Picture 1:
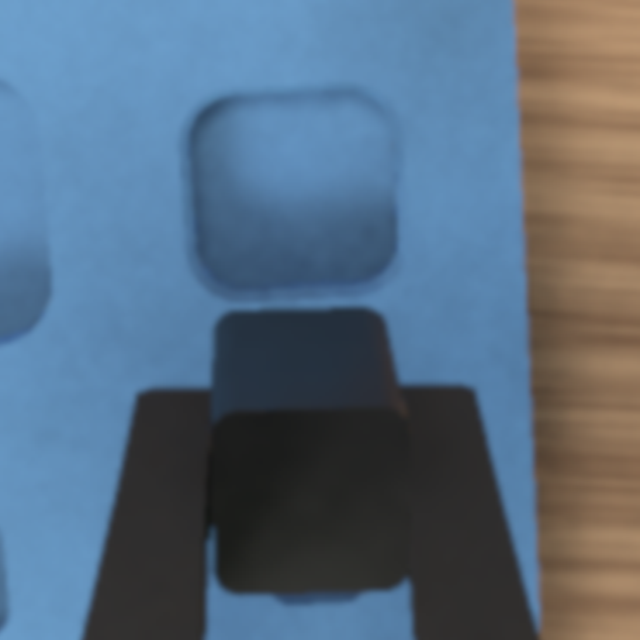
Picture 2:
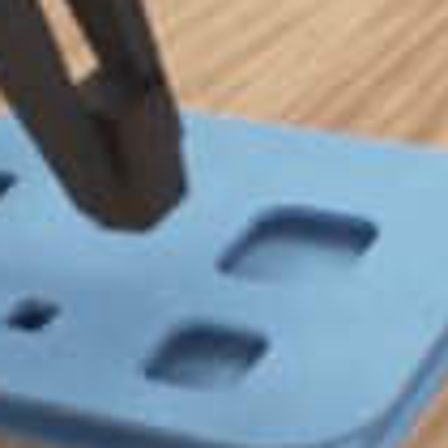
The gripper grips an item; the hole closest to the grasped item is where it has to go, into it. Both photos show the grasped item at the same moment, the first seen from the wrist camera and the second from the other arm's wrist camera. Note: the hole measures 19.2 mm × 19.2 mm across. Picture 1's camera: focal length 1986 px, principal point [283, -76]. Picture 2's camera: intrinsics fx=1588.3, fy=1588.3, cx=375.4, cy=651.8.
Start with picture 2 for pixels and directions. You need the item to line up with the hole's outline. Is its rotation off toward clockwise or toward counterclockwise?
It's off toward clockwise.

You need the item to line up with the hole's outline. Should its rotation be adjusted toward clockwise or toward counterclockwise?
It should be adjusted toward counterclockwise.

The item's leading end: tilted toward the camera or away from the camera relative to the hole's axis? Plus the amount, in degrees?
Away, 1°

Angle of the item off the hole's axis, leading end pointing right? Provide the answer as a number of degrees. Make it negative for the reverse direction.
+1

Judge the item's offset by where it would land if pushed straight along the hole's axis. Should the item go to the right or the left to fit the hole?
It should go to the right.

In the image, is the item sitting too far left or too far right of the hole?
Left

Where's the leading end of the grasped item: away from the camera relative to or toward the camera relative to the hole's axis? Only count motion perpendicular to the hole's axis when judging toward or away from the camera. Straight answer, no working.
Away
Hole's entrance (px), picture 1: [293, 193]
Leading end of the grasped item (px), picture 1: [301, 390]
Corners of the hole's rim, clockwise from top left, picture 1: [184, 100], [391, 88], [401, 285], [198, 297]
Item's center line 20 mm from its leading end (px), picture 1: [310, 501]
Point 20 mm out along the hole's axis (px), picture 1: [294, 263]
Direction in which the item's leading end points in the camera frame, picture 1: [-0.03, -0.16, 0.99]
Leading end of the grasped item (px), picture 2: [137, 204]
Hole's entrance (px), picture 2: [205, 352]
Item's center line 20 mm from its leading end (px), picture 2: [112, 90]
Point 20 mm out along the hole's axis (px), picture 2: [187, 253]
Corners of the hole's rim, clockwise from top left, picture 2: [184, 313], [278, 333], [226, 394], [130, 373]
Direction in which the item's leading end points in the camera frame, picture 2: [0.09, 0.68, 0.73]
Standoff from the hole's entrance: 27.7 mm
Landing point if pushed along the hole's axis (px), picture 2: [165, 344]
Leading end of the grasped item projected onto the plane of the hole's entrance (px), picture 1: [299, 275]

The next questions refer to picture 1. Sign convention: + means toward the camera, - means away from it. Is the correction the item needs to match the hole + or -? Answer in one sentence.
The correction is +.
